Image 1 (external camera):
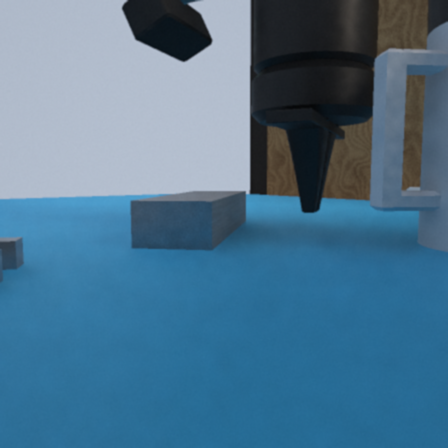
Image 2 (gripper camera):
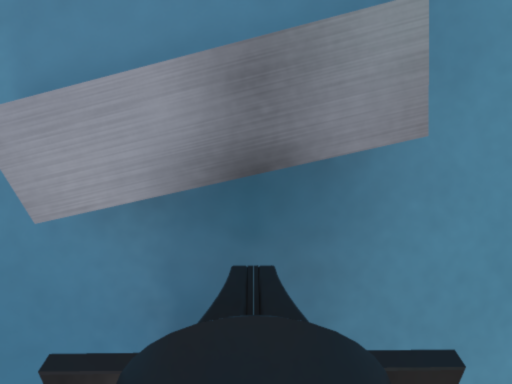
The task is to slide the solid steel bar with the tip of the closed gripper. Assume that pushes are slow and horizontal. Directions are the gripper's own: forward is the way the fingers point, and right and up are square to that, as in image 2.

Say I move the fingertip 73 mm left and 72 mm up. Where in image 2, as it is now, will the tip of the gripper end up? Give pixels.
[23, 92]

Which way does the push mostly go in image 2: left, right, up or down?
left

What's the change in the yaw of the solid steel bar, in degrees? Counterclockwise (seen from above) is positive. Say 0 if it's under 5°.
-31

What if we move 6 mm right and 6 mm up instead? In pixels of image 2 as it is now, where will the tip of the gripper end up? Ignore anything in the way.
[268, 260]
